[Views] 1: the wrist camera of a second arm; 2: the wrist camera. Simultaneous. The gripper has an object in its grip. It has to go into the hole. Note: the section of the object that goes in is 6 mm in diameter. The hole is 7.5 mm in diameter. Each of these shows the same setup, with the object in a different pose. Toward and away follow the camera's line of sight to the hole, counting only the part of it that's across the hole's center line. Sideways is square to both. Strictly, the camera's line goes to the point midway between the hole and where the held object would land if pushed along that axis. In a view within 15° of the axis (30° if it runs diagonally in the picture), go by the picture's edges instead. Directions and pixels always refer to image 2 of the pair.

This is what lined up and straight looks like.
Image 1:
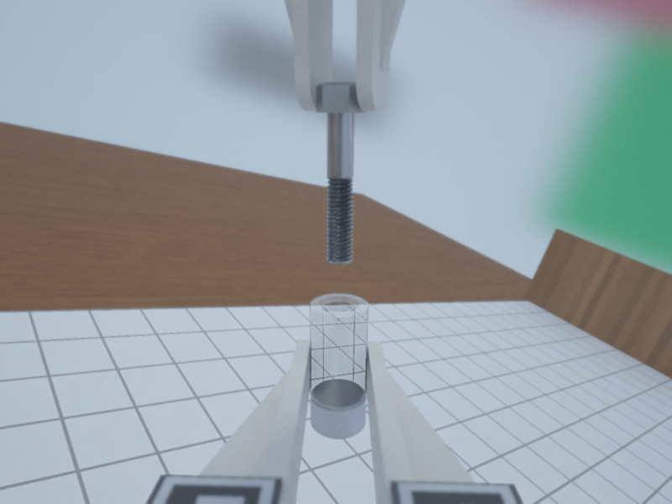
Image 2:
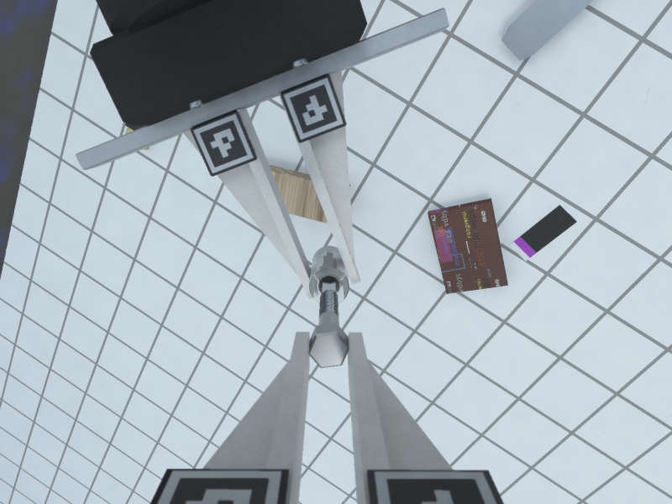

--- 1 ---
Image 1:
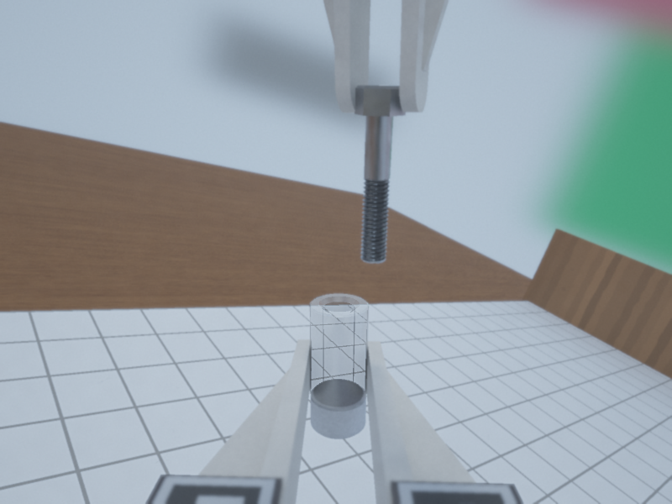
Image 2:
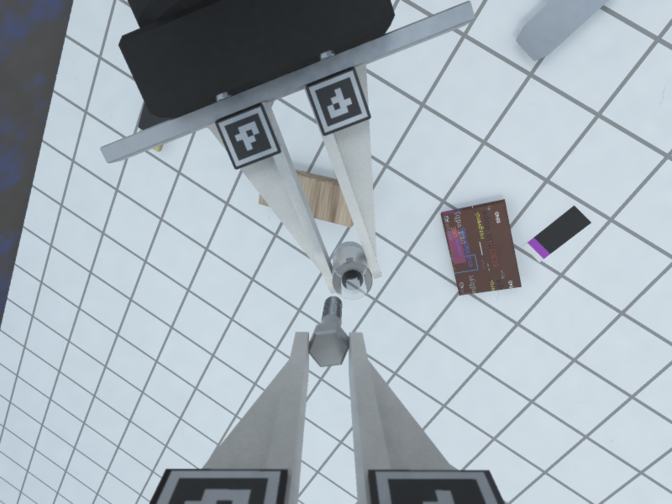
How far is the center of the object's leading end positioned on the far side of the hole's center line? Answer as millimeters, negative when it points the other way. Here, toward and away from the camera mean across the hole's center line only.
4.3
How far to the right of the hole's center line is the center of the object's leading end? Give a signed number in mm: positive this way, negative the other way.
-6.9
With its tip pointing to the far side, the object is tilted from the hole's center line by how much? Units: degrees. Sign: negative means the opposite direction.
3
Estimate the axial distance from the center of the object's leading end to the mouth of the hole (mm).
10.3

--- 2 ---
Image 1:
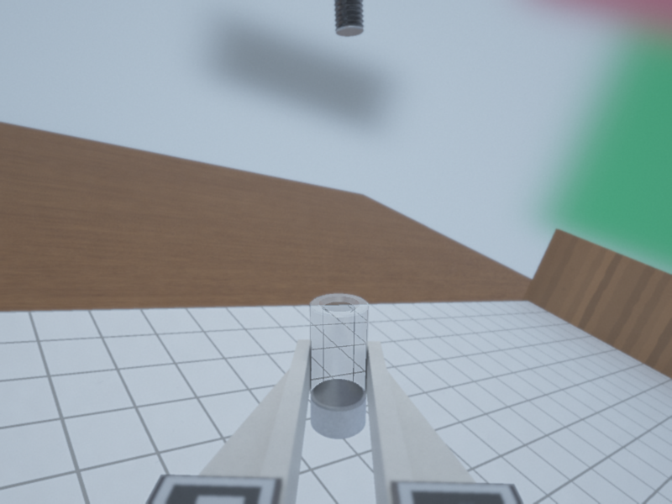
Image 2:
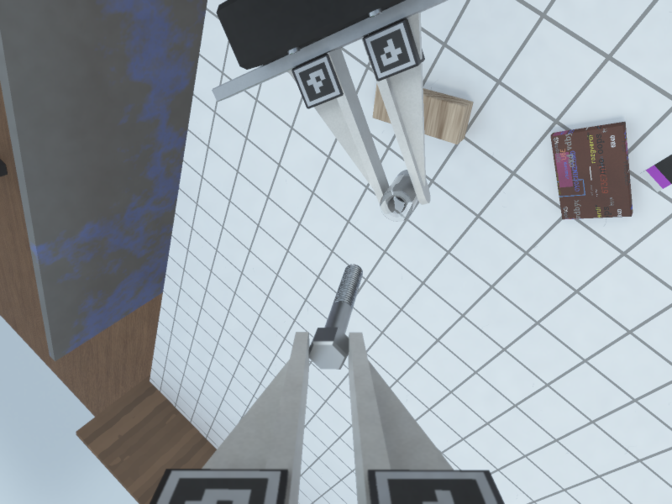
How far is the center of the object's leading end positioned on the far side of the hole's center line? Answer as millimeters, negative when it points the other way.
1.6
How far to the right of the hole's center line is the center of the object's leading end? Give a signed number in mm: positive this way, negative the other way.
-0.7
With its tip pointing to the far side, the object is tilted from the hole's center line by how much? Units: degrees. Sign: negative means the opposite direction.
-3
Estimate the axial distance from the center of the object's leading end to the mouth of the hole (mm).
58.3
